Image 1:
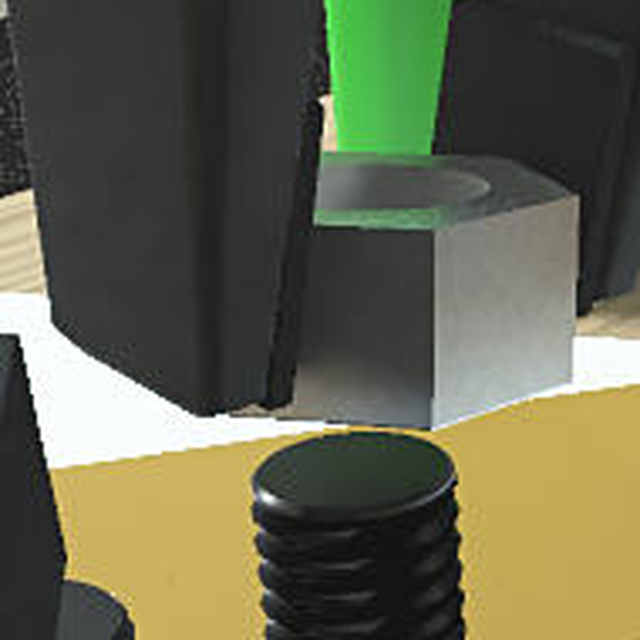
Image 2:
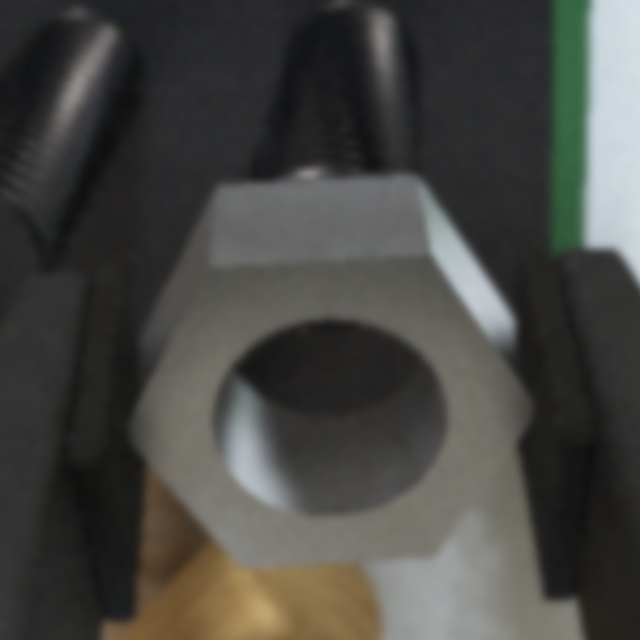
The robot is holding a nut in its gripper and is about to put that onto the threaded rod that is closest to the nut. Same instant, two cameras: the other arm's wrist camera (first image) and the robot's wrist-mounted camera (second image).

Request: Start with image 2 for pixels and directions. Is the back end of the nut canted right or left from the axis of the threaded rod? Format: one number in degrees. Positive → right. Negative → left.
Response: 5
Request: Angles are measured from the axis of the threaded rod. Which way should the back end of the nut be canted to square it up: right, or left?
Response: It should be canted left.
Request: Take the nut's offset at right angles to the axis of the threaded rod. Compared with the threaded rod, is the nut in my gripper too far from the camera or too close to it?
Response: It's too far from the camera.
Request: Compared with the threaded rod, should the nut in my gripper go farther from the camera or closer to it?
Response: It should go closer to the camera.
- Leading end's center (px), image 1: (371, 371)
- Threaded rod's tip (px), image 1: (352, 467)
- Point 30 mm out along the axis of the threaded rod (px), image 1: (318, 67)
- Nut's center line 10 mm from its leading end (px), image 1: (370, 236)
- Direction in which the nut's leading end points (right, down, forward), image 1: [0.01, 0.94, 0.34]
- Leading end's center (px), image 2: (325, 327)
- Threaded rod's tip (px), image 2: (324, 256)
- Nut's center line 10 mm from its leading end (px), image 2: (329, 395)
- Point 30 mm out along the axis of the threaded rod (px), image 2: (292, 463)
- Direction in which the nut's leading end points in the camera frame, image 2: [-0.01, -0.53, 0.85]
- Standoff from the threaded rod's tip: 8 mm
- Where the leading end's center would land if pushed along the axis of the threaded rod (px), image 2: (332, 280)
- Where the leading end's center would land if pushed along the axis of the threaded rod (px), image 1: (379, 471)
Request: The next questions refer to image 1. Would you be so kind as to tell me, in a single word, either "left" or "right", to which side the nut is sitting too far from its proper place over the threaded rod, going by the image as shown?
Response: right
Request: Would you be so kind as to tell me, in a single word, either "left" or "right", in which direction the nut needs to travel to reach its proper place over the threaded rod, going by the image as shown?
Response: left
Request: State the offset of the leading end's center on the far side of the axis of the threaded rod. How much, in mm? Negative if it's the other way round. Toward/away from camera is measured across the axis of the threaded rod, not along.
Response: -1
